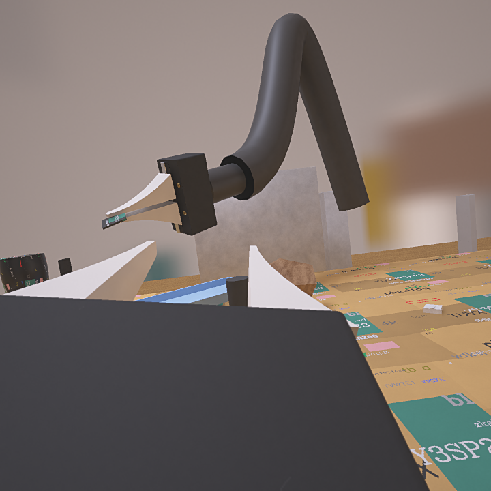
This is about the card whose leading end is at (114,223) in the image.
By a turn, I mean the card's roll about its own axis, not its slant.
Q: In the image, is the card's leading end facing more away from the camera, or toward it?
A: toward
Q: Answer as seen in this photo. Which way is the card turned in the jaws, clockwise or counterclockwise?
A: counterclockwise
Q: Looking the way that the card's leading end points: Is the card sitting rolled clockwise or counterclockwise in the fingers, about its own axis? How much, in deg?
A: 10.5° clockwise
